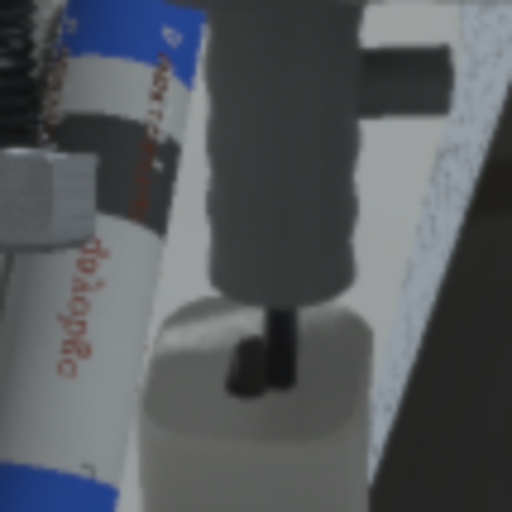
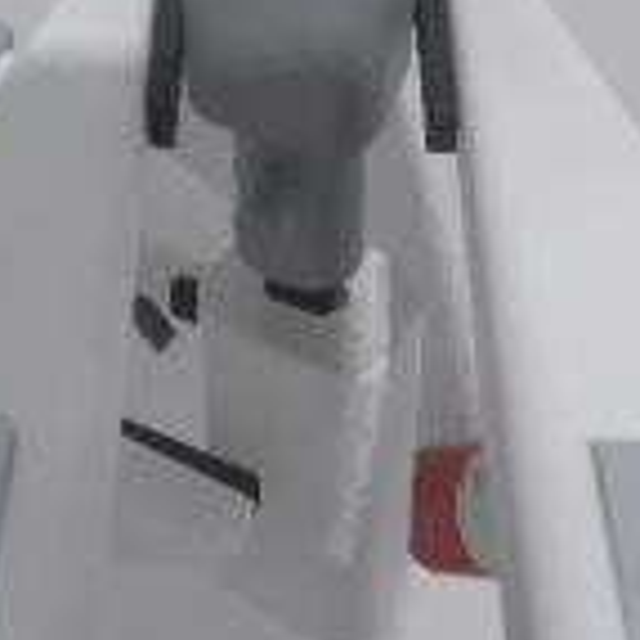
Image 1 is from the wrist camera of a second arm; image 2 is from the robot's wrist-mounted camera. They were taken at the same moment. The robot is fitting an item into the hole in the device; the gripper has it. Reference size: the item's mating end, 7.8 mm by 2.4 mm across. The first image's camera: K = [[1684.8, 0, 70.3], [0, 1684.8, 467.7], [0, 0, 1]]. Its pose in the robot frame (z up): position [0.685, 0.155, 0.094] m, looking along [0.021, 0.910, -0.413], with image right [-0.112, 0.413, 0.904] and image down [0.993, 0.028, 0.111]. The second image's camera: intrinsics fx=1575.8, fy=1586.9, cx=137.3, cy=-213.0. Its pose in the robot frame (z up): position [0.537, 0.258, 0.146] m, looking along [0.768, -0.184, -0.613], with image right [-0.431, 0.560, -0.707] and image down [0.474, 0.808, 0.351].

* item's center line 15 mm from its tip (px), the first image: [281, 191]

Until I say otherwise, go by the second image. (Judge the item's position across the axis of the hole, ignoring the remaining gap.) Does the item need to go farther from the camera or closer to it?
Farther from the camera, by 2 mm.

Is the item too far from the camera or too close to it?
Too close to the camera, by 2 mm.
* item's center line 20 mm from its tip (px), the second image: [299, 164]
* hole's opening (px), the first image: [251, 366]

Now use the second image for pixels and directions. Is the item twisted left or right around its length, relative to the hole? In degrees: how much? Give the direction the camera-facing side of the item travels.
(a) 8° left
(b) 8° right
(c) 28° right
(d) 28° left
b

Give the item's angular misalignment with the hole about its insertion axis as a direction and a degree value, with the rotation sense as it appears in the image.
anticlockwise 8 deg
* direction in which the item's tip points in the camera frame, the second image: [0.06, 0.82, 0.57]

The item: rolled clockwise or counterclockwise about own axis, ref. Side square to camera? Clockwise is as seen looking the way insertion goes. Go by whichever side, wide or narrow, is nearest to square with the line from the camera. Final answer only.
clockwise
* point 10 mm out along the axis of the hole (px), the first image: [250, 253]
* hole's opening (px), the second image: [309, 285]
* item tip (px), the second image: [299, 300]

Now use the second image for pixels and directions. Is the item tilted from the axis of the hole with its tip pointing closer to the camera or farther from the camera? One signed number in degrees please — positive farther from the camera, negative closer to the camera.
1
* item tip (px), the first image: [280, 365]
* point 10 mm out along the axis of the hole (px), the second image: [309, 219]
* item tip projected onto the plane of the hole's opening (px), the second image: [299, 301]
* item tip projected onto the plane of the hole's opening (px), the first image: [280, 367]

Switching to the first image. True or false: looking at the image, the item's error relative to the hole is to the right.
True
